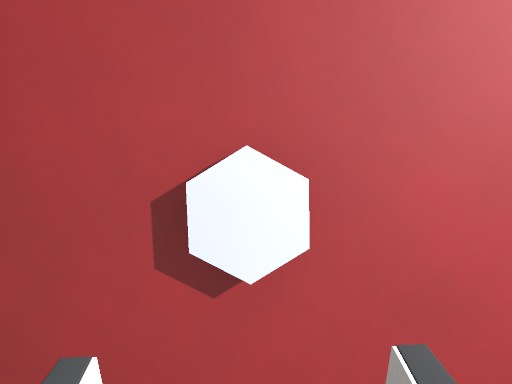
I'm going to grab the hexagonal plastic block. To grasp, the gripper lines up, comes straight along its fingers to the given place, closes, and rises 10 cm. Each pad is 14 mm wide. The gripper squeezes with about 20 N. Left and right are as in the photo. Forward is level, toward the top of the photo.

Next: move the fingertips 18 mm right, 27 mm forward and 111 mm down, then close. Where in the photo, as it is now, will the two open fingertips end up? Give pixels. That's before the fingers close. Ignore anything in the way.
[209, 213] and [341, 210]

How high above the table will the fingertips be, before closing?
6 mm

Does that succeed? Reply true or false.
false

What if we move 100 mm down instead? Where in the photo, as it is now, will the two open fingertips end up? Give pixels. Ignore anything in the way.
[174, 264] and [313, 260]

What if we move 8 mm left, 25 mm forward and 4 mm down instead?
[72, 280] and [355, 272]

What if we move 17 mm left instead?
[35, 378] and [325, 367]
